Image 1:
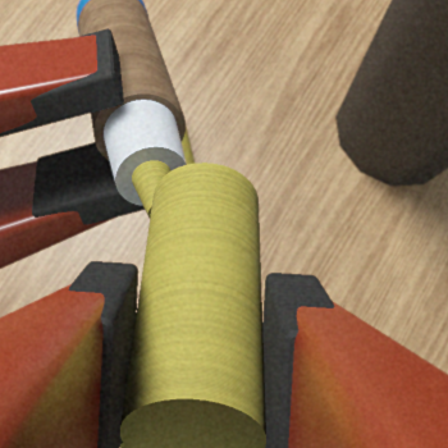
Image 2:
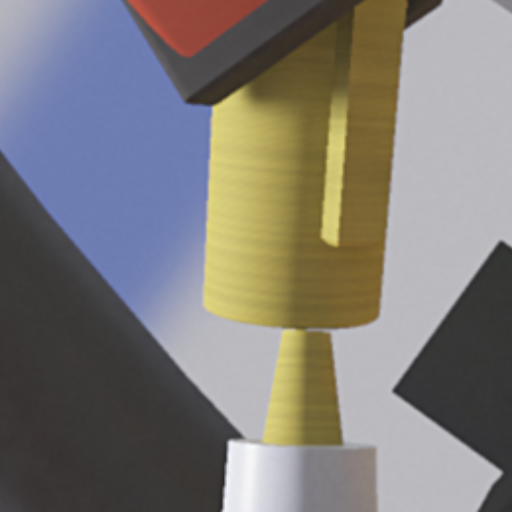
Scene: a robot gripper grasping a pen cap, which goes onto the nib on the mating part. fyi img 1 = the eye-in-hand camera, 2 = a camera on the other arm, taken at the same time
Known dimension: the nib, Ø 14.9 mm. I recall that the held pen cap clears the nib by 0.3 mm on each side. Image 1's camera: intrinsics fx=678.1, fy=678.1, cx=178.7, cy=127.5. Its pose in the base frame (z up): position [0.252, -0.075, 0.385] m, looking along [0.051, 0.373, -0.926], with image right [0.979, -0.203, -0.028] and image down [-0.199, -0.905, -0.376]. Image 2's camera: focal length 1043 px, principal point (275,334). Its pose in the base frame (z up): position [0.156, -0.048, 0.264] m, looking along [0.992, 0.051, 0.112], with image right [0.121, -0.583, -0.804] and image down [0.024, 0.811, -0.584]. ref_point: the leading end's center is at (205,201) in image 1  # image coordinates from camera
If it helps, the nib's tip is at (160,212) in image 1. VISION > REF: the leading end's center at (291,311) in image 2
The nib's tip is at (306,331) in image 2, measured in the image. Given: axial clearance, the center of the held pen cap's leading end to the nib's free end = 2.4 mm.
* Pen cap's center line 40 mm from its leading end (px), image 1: (192,435)
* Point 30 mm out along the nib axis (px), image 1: (196,355)
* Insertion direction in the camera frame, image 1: [-0.18, -0.53, 0.83]
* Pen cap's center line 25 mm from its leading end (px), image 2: (308,51)
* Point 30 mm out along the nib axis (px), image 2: (317,10)
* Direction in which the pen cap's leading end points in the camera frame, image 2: [-0.06, 0.97, 0.22]
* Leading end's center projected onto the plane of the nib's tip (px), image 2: (290,335)
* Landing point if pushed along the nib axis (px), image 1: (202,192)
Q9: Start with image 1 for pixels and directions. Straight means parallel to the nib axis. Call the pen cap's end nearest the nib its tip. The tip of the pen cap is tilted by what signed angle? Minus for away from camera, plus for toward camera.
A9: +2°
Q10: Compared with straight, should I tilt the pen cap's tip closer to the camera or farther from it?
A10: Farther from the camera.
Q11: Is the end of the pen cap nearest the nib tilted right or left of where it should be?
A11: right
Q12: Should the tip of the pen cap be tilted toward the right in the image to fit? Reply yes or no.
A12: no
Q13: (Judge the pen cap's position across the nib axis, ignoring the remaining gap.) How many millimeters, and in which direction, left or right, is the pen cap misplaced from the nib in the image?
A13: 8 mm, right
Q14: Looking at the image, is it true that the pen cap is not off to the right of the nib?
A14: No
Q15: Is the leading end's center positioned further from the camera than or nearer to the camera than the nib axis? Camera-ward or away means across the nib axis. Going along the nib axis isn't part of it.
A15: Nearer
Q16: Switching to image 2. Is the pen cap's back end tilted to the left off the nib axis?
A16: No
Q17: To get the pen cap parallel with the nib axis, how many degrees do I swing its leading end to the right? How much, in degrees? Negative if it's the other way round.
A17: 2
